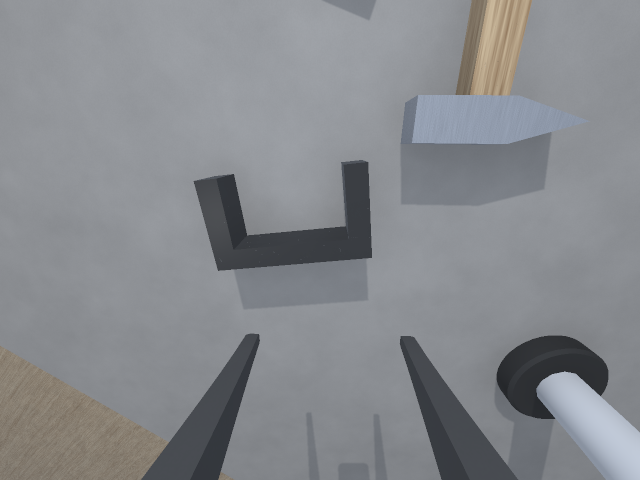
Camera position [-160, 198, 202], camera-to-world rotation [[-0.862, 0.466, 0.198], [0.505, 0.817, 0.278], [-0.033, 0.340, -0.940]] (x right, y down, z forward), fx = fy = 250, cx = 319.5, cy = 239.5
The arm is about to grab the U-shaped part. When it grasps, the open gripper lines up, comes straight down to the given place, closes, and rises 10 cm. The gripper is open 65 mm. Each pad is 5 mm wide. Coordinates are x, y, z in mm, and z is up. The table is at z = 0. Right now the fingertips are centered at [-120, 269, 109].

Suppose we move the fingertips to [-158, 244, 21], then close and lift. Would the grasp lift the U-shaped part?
Yes.
